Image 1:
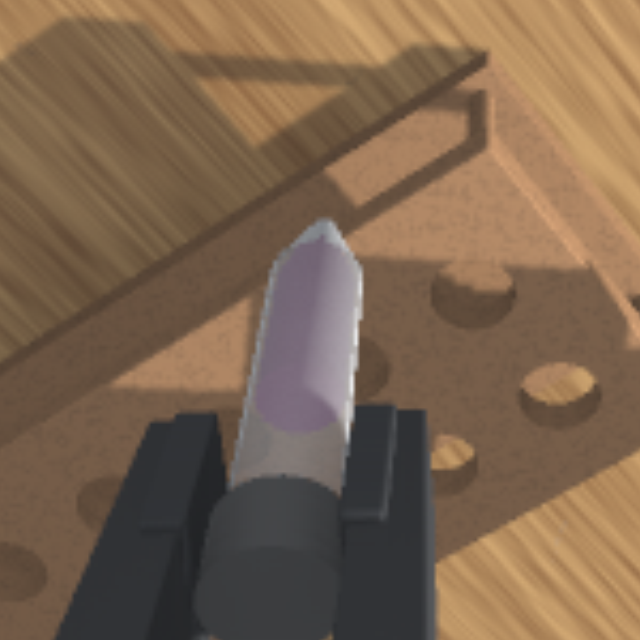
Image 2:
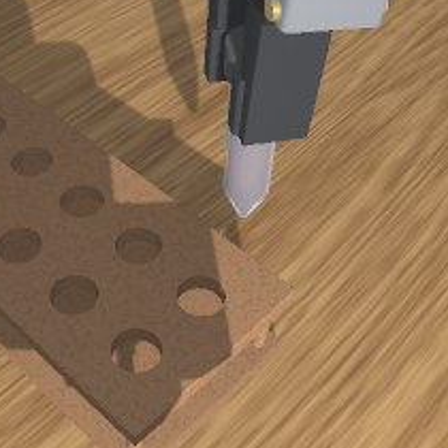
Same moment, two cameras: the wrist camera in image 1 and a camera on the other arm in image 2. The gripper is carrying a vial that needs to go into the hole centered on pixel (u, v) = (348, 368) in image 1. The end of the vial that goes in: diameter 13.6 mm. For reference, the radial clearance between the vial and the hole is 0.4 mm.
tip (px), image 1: [323, 228]
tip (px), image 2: [243, 213]
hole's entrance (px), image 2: [138, 245]
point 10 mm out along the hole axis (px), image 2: [138, 224]
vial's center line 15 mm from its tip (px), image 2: [246, 180]
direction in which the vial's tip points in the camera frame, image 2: [0.08, 0.56, 0.82]
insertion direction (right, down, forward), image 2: [0.04, 0.60, 0.80]
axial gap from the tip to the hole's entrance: 7 mm
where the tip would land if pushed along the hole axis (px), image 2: [240, 227]
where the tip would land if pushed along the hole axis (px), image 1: [329, 203]
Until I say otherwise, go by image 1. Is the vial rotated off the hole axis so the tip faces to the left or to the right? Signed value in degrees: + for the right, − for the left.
-2.7
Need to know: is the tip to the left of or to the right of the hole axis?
left
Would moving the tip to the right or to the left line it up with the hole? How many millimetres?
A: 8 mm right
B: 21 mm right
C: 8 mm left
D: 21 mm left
A
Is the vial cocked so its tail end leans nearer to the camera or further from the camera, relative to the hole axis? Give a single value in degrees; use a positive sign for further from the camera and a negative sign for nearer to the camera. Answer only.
2.0
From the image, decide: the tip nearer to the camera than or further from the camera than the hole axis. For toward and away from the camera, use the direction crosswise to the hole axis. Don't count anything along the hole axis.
nearer
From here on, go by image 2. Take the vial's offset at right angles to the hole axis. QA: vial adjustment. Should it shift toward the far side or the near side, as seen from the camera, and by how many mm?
Near side, 10 mm
